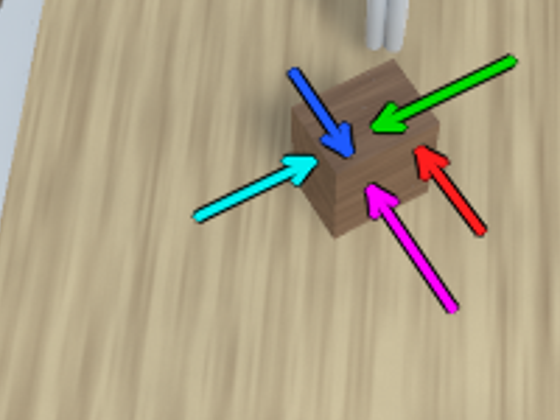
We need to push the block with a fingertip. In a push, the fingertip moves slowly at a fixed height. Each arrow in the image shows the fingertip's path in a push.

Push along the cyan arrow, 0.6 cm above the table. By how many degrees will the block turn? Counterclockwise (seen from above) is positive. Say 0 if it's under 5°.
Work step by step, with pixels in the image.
The push goes from (198, 216) to (311, 161).
In the image, it goes mostly right.
The center of mass is at (362, 151). Projected to the push's height, it's at (360, 175).
The push's line passes above the center of mass.
Pushing right, above the center of mass, turns it clockwise.
Answer: -26
